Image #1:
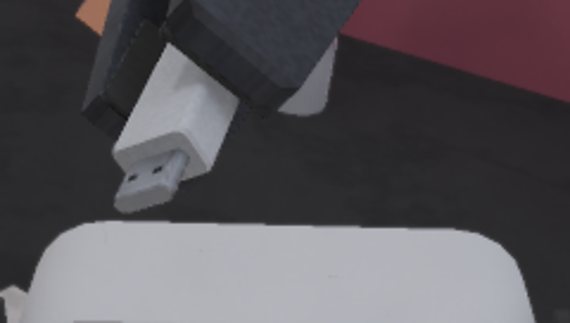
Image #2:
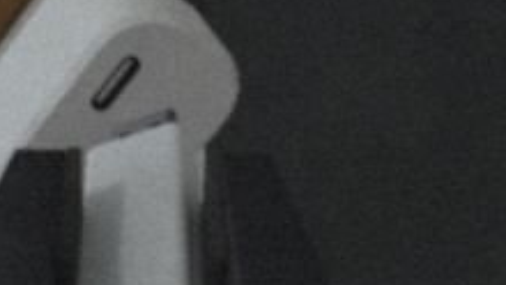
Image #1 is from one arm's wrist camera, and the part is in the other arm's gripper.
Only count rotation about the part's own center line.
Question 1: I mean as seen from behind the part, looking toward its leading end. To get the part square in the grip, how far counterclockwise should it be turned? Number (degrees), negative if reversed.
-22
